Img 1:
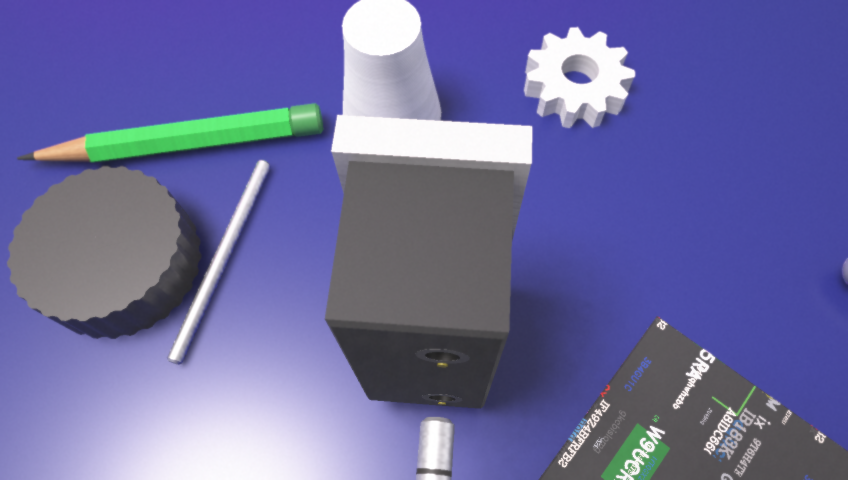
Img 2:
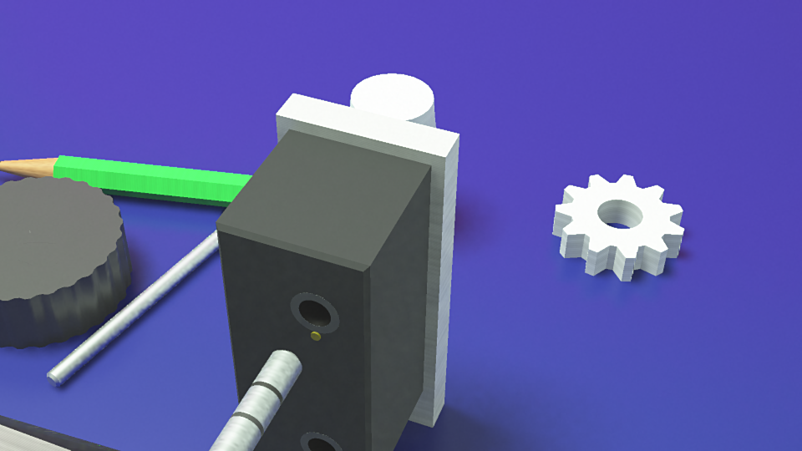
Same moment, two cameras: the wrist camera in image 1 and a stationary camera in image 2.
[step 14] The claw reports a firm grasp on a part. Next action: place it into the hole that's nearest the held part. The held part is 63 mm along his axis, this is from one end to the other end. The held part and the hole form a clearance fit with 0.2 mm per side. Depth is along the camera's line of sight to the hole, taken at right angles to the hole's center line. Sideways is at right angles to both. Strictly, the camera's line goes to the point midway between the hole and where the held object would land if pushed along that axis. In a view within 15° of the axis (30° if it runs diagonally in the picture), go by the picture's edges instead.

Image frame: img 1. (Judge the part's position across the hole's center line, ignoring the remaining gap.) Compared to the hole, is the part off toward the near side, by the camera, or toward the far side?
Toward the far side, 1.2 mm.

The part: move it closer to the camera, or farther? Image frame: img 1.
Closer

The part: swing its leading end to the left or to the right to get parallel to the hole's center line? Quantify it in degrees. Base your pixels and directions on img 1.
0°

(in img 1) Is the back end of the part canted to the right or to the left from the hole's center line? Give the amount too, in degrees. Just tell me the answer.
0°
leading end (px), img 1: (438, 418)
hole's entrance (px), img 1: (442, 356)
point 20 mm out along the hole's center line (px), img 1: (434, 466)
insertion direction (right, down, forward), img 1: [0.08, -0.91, 0.41]
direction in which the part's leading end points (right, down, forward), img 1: [0.08, -0.91, 0.41]
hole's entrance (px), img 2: (314, 313)
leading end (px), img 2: (288, 359)
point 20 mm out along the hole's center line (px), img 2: (267, 387)
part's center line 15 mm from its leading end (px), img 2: (251, 418)
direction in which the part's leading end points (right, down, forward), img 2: [0.37, -0.61, 0.70]
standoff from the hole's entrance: 11.5 mm
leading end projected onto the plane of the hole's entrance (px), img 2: (315, 317)
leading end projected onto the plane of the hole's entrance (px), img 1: (442, 357)

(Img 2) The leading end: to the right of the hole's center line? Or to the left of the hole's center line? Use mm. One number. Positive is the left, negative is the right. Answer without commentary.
-0.5
